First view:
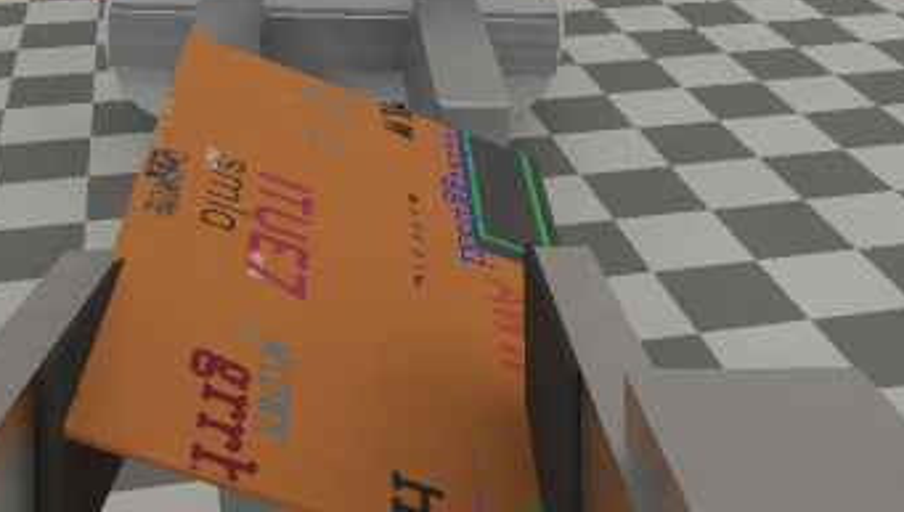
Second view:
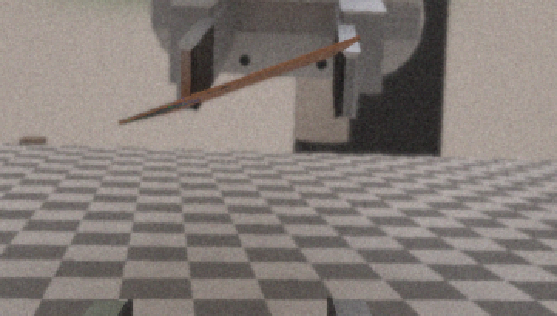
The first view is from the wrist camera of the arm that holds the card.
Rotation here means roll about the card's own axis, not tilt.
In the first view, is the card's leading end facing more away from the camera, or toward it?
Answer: away
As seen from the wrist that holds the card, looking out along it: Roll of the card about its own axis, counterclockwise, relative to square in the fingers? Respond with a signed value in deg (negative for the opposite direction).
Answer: -22
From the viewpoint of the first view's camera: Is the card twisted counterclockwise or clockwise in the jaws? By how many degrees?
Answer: clockwise, 22°
